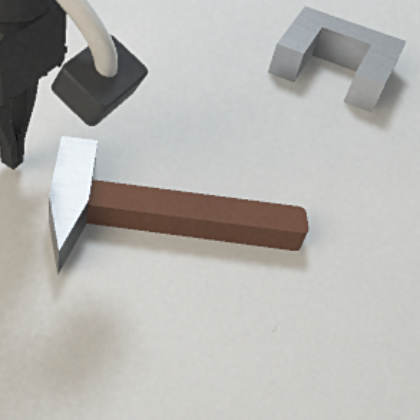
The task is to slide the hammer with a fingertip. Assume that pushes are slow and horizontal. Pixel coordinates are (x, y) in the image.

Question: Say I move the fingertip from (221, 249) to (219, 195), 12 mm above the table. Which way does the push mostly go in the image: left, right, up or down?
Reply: up

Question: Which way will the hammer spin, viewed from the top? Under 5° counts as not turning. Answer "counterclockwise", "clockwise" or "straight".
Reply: counterclockwise
